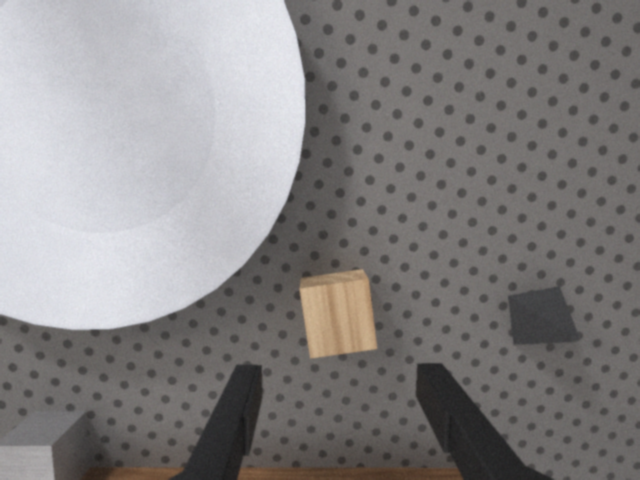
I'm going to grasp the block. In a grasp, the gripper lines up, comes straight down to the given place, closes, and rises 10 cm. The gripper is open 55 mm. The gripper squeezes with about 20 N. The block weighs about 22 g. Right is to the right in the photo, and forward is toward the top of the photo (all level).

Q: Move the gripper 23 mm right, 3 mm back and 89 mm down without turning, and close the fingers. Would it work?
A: No.
